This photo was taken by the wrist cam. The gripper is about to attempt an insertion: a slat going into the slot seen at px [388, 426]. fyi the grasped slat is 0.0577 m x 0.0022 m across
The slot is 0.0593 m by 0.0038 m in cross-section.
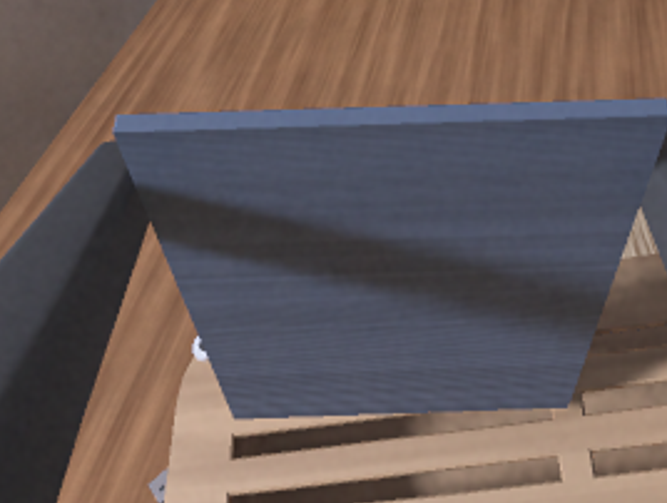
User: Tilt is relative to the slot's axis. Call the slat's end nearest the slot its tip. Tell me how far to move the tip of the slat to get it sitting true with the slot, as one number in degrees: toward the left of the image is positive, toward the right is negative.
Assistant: -13°

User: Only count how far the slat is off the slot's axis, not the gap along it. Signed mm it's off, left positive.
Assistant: -5 mm
